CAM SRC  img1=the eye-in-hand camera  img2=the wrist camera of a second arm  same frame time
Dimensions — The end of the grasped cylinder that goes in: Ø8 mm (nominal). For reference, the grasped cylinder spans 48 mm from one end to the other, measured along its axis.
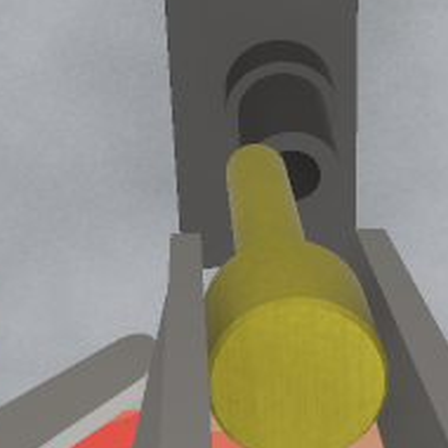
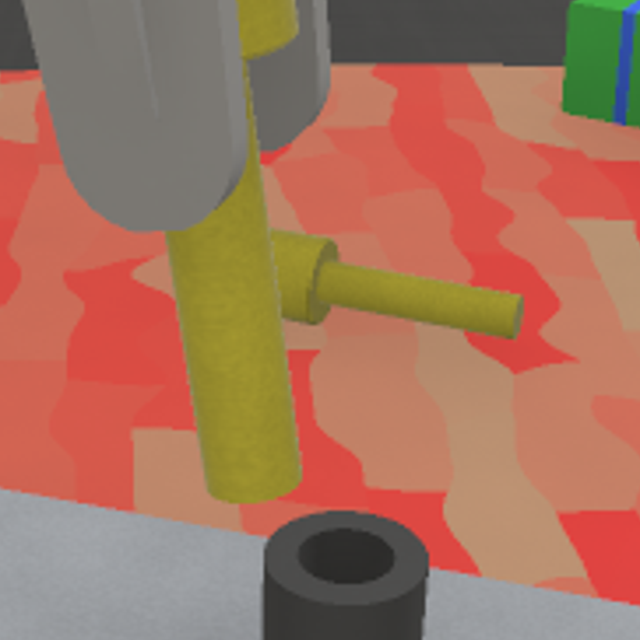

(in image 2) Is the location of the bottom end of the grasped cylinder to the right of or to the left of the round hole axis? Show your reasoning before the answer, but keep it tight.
Tip at [254, 480], round hole at [346, 555]
Gap along the axis ≈ 9.6 mm
Pushed straight in, it lands at [253, 575]
Its miss has a component of 92.1 px to the left
Scale that way ≈ 11.65 px/mm
Offset = 92.1 / 11.65 = 7.9 mm
=> Left

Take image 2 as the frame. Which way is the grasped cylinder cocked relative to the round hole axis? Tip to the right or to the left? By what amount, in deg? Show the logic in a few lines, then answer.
Tip at [254, 480]
20 mm back along its center line: [220, 250]
If it were straight, that would be at [254, 255]
The difference has a component of 35.7 px to the left
At about 13.22 px/mm, that's 35.7 / 13.22 = 2.7 mm
Its tail end leans asin(2.7 / 20) = 8° that way, so its tip points to the right
=> 8 degrees right

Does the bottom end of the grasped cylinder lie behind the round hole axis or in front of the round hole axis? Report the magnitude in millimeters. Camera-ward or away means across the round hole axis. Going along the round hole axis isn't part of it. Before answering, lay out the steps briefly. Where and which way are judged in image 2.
Image 2: tip at [254, 480], round hole at [346, 555]
Image 1: tip at [255, 172], round hole at [291, 175]
Let g be the gap along the axis, d the offset away from image 2's camera, and s the offset to the right in image 2
s ≈ -7.9 mm
In image 2 it looks 5.8 mm out along the axis: 0.82 g + 0.57 d + 0.02 s = 5.8
In image 1 it looks -4.6 mm across the axis (right is positive): 0.99 d + 0.16 s = -4.6
Solving: g = 9.6 mm, d = -3.4 mm
=> 3.4 mm in front

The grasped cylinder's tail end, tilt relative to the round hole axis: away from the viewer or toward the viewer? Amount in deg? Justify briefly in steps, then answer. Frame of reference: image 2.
If it were straight, the grasped cylinder would be seen about 58° from end-on
It's seen about 63° from end-on
Its tail end leans 63 - 58 = 5° away from the viewer, so its tip points toward the viewer
=> 5 degrees away
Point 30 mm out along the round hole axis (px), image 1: [310, 311]
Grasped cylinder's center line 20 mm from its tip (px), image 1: [269, 239]
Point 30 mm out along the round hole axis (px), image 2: [359, 236]
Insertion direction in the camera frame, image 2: [0.02, 0.83, 0.55]
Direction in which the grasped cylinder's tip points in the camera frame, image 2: [0.15, 0.87, 0.47]
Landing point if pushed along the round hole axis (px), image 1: [252, 136]
